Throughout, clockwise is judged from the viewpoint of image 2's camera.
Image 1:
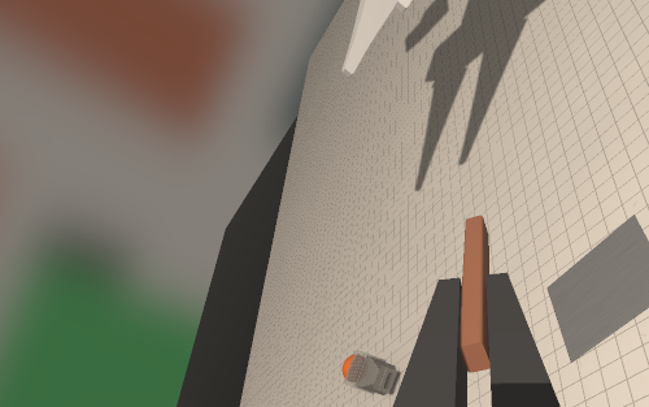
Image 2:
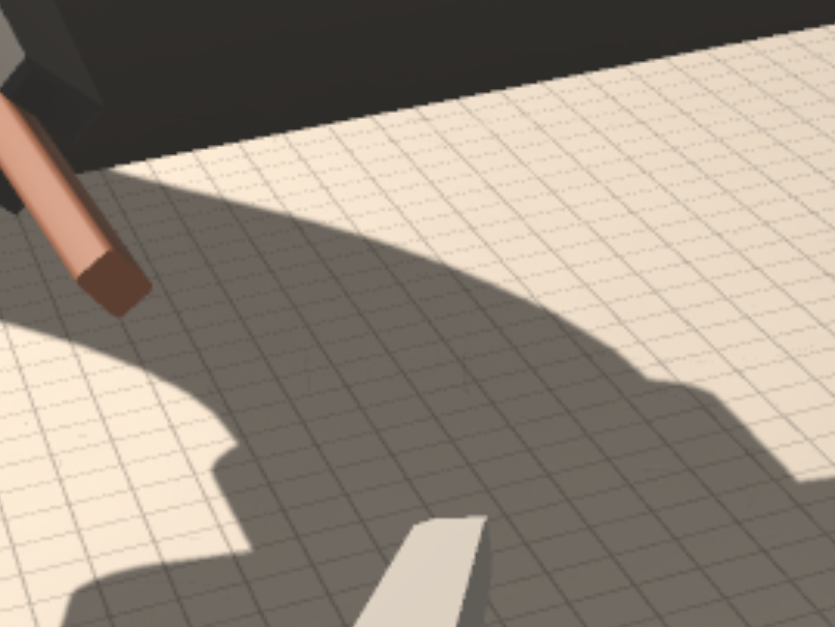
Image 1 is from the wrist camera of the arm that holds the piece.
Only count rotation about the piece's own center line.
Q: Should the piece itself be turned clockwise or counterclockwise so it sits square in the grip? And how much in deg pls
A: Counterclockwise, 10 degrees
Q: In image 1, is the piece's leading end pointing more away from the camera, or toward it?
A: Away
